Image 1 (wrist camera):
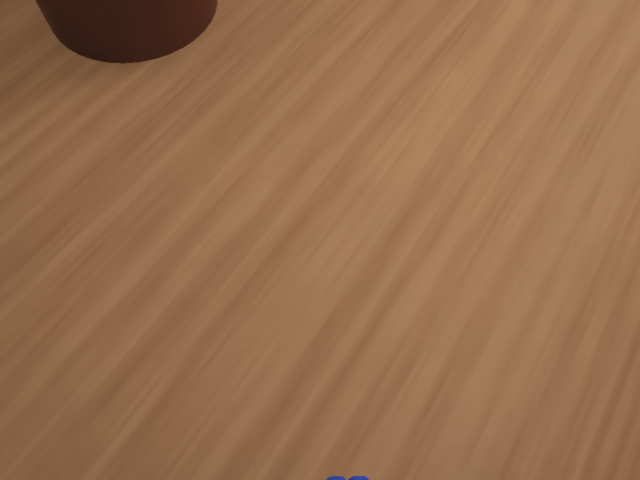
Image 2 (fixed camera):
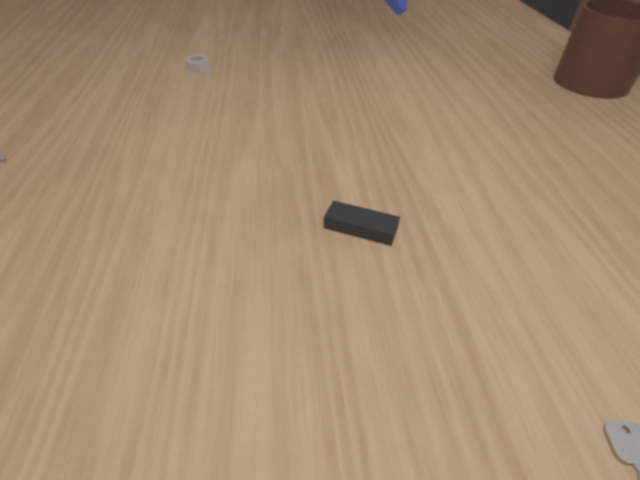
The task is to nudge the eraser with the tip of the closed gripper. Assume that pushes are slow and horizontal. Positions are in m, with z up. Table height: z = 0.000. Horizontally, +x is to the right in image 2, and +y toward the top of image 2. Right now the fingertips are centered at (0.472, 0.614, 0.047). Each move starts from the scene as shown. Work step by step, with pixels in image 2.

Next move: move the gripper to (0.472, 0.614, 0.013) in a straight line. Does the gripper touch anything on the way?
Path of the gripper's tip: (402, 12) to (398, 39)
Height above the table: 0.047 m to 0.013 m
Nothing is in the way.
Answer: No

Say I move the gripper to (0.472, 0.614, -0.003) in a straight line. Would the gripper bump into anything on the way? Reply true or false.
Path of the gripper's tip: (402, 12) to (396, 51)
Height above the table: 0.047 m to -0.003 m
After 0.044 m, a finger hits the table at (393, 48).
Answer: true

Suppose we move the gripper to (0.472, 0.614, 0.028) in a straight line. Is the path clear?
Path of the gripper's tip: (402, 12) to (400, 28)
Height above the table: 0.047 m to 0.028 m
Nothing is in the way.
Answer: Yes
